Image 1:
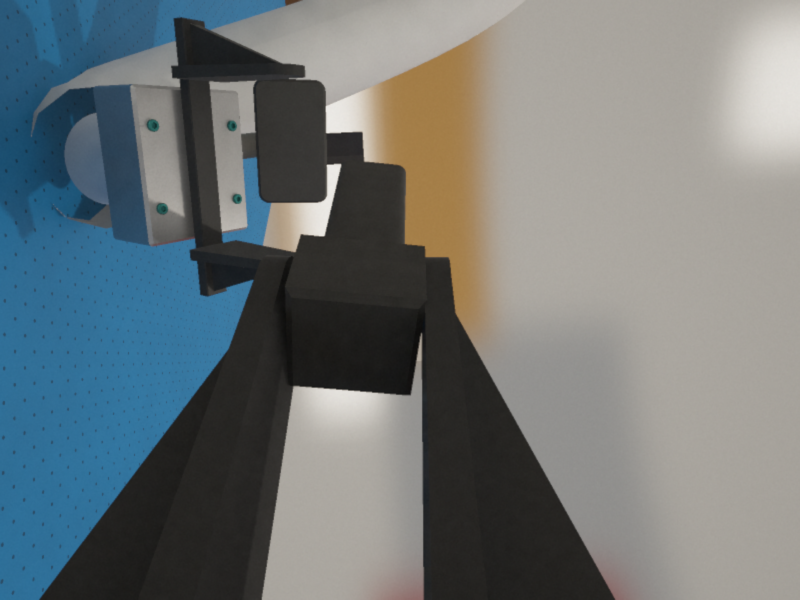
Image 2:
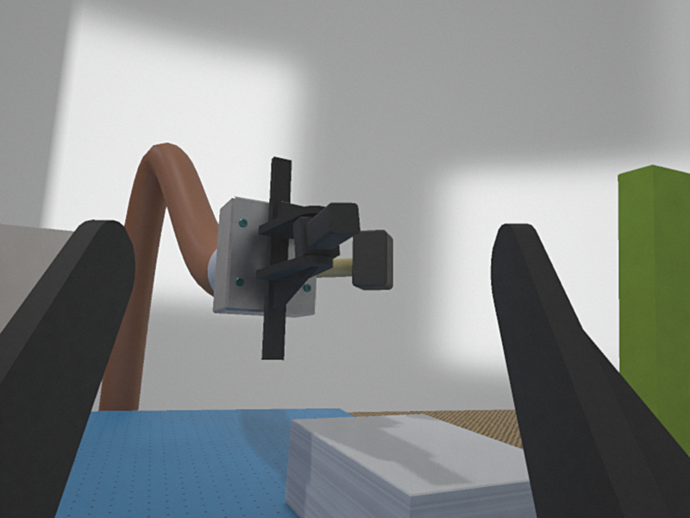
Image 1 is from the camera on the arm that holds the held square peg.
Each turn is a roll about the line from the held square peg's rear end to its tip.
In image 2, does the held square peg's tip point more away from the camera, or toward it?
toward
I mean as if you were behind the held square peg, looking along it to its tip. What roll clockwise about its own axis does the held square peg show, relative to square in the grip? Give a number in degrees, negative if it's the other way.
6
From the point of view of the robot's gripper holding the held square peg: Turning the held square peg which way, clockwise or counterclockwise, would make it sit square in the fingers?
counterclockwise
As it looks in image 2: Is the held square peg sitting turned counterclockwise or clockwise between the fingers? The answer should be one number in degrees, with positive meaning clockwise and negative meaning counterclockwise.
-6
